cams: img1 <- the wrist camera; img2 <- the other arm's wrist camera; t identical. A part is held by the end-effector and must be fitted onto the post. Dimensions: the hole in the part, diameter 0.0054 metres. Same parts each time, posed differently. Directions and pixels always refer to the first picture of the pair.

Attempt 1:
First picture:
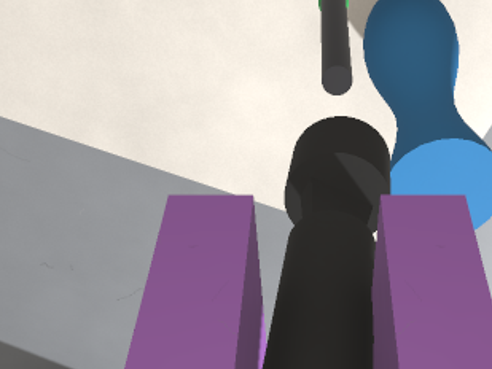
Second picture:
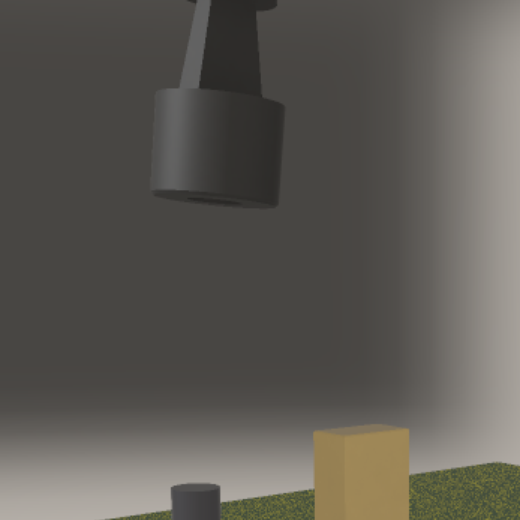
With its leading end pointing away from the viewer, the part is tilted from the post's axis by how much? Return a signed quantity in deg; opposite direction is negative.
4
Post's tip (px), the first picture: [337, 81]
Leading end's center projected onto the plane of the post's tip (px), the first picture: [336, 62]
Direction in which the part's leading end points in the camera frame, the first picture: [0.08, -0.67, 0.73]

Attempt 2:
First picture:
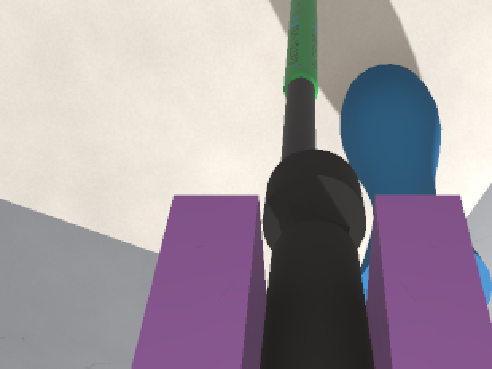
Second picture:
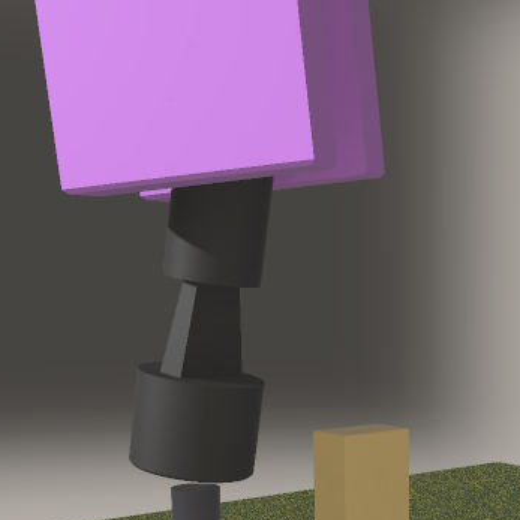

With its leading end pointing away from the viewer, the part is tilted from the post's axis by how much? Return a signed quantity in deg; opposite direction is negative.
9
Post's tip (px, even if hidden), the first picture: [297, 189]
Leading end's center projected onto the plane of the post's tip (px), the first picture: [313, 185]
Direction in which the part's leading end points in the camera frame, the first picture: [-0.01, -0.55, 0.84]

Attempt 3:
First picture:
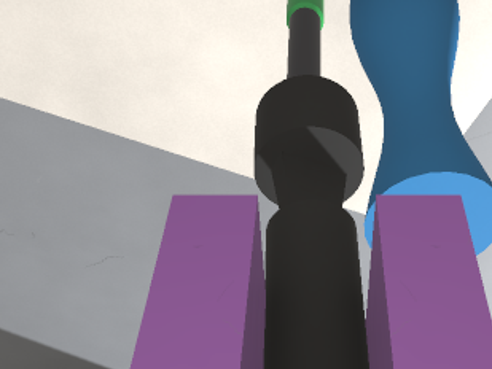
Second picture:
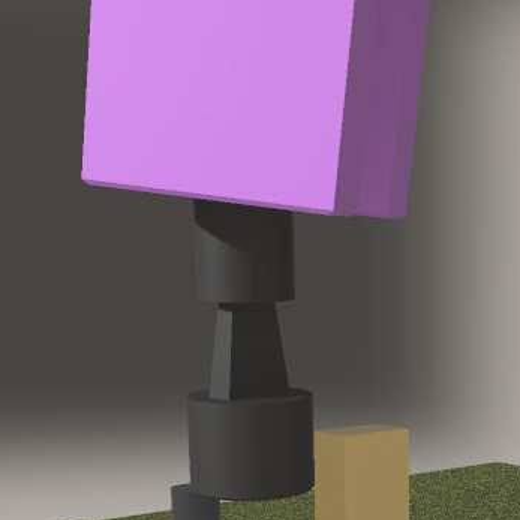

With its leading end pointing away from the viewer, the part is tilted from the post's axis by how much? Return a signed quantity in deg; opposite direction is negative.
0
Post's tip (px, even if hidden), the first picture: [302, 160]
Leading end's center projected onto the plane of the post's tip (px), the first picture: [307, 117]
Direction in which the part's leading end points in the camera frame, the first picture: [-0.03, -0.81, 0.58]

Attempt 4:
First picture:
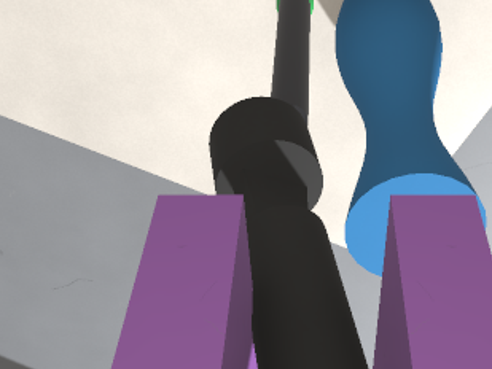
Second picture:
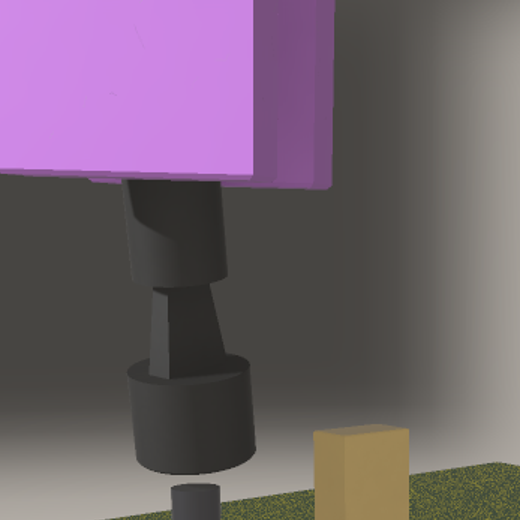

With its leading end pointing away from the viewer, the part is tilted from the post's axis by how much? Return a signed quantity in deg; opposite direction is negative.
2
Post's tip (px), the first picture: [288, 121]
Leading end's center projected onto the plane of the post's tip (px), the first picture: [260, 129]
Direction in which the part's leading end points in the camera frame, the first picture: [-0.19, -0.74, 0.65]

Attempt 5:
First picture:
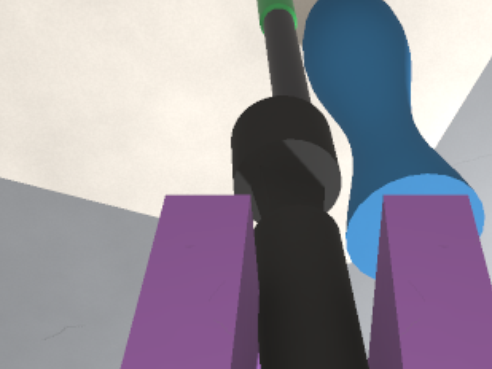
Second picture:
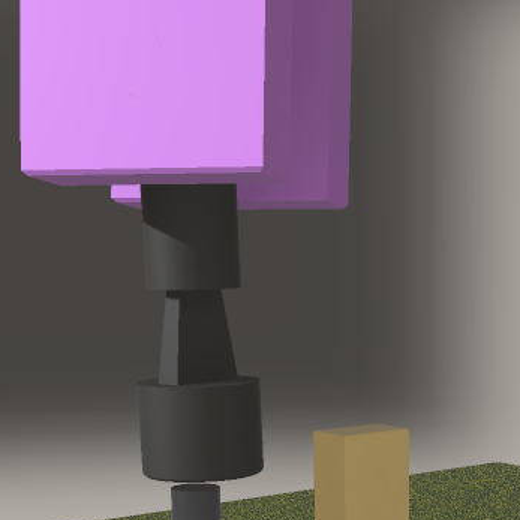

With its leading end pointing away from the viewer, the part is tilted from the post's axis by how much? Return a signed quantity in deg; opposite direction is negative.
-1
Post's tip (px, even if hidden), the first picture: [297, 134]
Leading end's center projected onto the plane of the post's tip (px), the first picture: [280, 135]
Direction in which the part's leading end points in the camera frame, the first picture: [-0.12, -0.74, 0.66]

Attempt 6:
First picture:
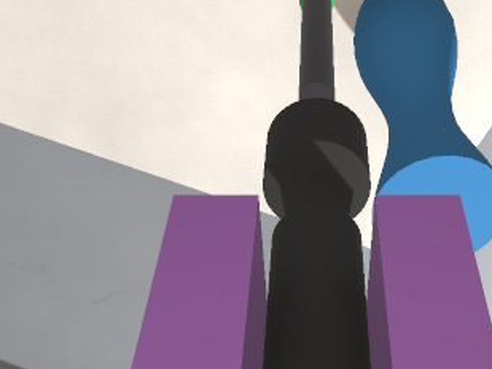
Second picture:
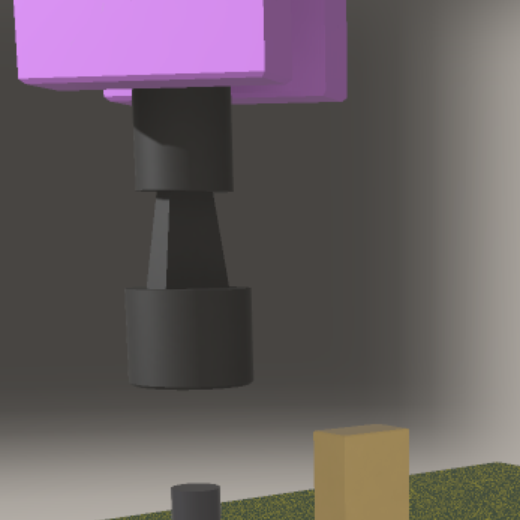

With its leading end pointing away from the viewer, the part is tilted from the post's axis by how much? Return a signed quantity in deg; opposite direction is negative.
0
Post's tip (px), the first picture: [316, 99]
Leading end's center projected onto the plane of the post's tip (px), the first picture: [316, 99]
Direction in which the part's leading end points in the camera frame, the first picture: [0.00, -0.74, 0.67]
